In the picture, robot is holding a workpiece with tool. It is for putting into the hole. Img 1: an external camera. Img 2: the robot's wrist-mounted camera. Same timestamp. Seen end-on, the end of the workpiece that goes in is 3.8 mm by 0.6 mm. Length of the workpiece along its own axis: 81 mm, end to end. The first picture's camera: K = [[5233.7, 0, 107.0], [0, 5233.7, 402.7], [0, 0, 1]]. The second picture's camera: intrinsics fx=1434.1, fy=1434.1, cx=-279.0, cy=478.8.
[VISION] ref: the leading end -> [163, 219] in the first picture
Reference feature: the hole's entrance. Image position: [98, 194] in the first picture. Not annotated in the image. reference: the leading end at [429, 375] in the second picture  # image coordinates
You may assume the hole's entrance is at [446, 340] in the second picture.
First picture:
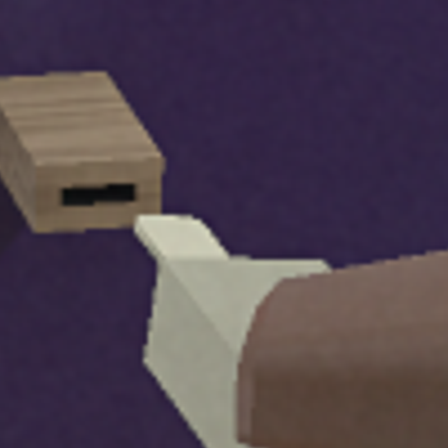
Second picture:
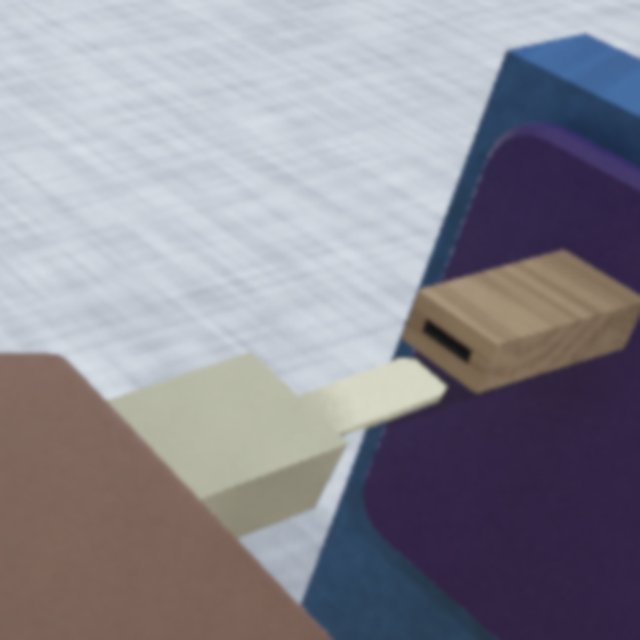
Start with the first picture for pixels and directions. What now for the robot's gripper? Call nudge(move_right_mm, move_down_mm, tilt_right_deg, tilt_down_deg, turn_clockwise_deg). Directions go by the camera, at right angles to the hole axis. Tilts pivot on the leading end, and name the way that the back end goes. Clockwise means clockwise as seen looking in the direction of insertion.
nudge(-2.6, -0.1, -3, -1, -7)
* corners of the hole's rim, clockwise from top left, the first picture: [61, 187], [136, 182], [136, 202], [60, 207]
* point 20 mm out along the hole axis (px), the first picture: [189, 335]
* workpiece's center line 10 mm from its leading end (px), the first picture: [218, 291]
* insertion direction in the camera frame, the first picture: [-0.24, -0.40, 0.89]
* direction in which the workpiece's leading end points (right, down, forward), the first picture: [-0.28, -0.41, 0.87]
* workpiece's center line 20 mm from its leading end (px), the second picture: [192, 462]
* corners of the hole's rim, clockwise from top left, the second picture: [426, 317], [473, 350], [467, 364], [421, 331]
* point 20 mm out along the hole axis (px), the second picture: [209, 409]
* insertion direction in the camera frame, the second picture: [0.92, -0.25, 0.30]
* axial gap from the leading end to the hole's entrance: 4.1 mm
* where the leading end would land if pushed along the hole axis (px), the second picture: [475, 362]
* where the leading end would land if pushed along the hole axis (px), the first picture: [145, 192]
